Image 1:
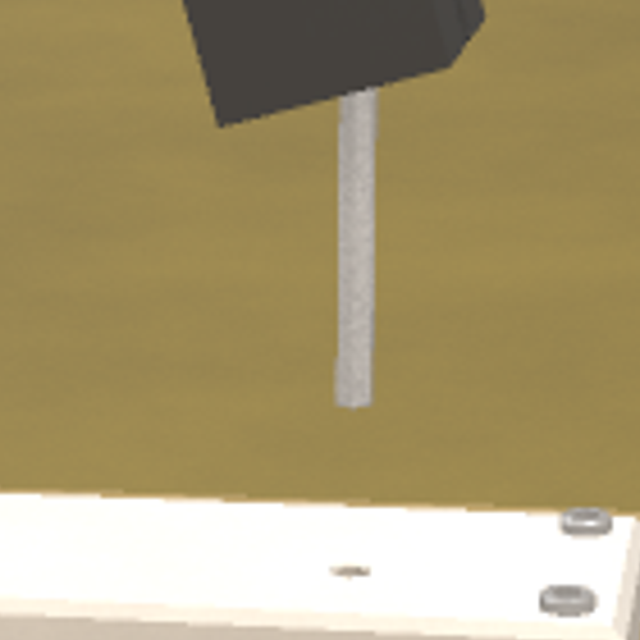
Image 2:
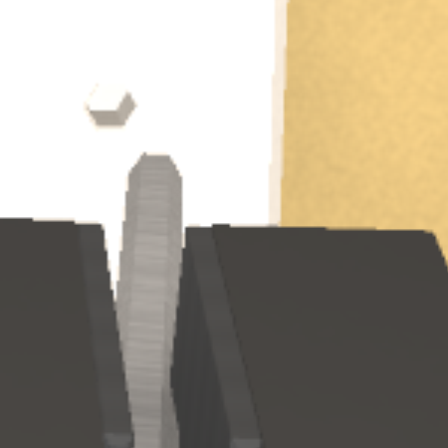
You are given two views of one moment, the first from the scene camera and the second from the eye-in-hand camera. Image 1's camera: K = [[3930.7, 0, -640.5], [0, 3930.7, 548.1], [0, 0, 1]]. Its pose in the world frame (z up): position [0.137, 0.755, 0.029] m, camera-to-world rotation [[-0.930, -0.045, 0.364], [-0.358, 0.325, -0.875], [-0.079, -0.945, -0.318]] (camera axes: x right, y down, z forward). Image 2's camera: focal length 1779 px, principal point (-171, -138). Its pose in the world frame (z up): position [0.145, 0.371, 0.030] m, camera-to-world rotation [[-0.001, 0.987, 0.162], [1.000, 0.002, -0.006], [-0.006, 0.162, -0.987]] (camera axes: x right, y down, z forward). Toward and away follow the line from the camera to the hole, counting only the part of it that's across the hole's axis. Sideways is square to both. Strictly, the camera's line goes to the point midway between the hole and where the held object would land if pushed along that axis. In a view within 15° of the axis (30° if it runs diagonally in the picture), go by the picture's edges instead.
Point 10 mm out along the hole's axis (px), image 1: (351, 470)
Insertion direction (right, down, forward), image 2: [0.01, -0.16, 0.99]

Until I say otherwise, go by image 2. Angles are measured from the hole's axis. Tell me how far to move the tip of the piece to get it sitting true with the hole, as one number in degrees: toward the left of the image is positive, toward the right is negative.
10.2°

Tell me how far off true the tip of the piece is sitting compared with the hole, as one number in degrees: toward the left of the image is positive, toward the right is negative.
-10.2°
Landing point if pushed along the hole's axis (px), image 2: (117, 101)

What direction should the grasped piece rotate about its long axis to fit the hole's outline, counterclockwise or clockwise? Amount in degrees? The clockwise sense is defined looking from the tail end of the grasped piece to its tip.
Counterclockwise, 1.2°
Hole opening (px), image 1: (351, 569)
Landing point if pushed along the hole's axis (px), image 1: (354, 571)
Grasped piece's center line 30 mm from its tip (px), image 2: (143, 380)
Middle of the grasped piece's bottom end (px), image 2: (155, 174)
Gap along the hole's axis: 17 mm

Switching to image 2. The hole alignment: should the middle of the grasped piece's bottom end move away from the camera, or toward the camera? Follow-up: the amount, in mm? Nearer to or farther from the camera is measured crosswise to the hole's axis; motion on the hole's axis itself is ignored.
0 mm
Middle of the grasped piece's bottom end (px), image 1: (354, 406)
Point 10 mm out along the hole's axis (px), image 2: (133, 148)
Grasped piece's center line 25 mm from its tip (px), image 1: (357, 140)
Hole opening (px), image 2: (111, 106)
